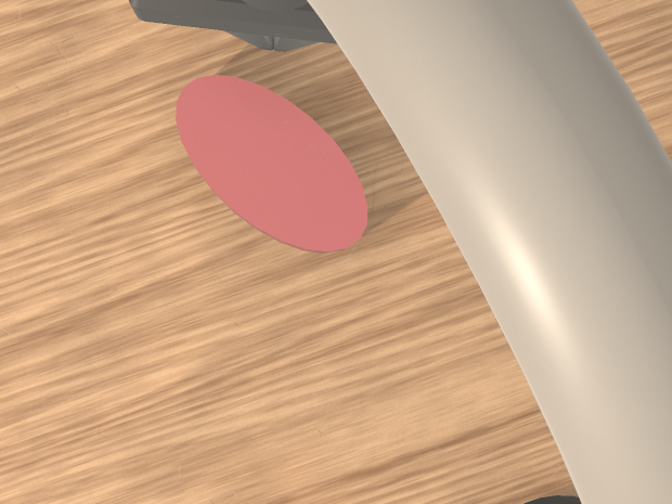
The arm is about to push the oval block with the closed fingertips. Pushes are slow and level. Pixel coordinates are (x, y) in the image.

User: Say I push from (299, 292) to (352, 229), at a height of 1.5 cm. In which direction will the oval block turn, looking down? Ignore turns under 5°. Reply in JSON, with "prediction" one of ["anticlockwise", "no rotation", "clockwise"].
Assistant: {"prediction": "anticlockwise"}
